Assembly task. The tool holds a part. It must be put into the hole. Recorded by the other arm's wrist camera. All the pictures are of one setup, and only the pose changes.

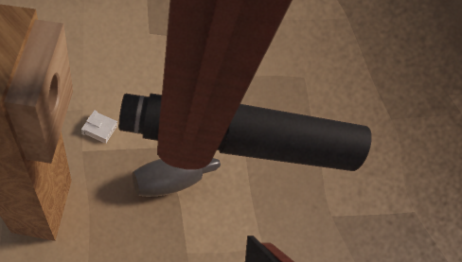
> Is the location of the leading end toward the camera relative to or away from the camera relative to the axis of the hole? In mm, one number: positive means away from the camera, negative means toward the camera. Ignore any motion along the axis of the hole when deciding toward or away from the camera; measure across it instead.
-6.2
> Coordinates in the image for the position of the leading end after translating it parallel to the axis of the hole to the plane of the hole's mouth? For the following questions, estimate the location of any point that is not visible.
(49, 100)

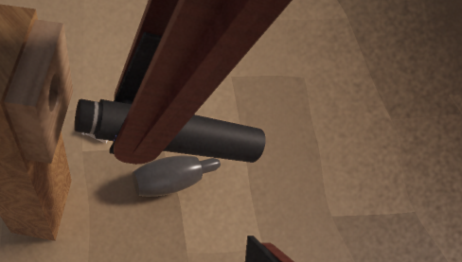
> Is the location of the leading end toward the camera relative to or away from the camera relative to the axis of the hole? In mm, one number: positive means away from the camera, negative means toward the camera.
8.8
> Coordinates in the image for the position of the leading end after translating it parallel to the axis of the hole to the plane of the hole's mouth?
(58, 112)

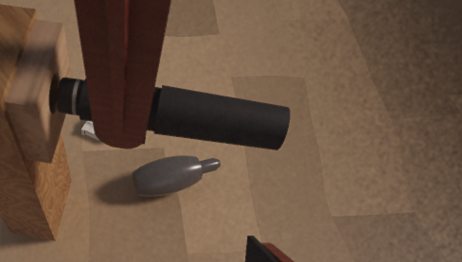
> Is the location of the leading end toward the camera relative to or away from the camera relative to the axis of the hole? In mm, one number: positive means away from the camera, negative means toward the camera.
0.2
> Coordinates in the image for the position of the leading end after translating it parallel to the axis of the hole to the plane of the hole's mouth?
(54, 94)

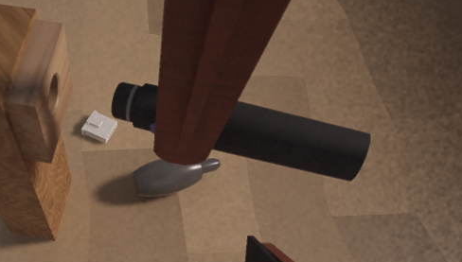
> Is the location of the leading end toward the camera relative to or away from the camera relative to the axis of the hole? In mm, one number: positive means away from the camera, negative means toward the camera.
-1.8
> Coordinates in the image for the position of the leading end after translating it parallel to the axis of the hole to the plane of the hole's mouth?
(53, 90)

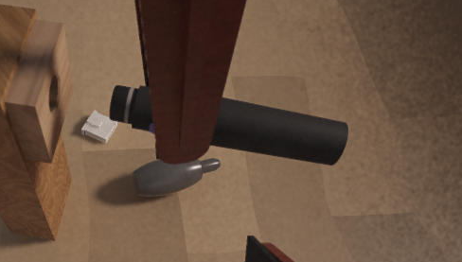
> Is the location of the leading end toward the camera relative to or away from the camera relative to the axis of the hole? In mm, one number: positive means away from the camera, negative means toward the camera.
1.6
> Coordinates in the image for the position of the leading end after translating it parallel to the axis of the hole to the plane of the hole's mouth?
(55, 93)

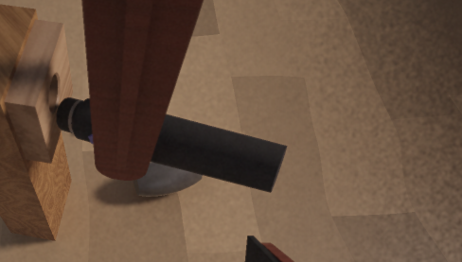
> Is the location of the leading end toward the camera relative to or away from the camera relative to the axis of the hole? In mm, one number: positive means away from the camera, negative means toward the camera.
5.1
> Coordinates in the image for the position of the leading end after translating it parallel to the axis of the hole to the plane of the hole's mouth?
(56, 112)

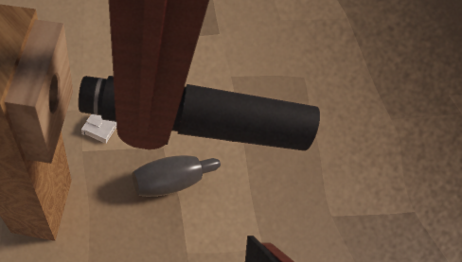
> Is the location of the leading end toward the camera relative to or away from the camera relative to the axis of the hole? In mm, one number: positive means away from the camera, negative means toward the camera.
-2.5
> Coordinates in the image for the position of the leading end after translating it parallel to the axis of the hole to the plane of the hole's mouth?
(53, 89)
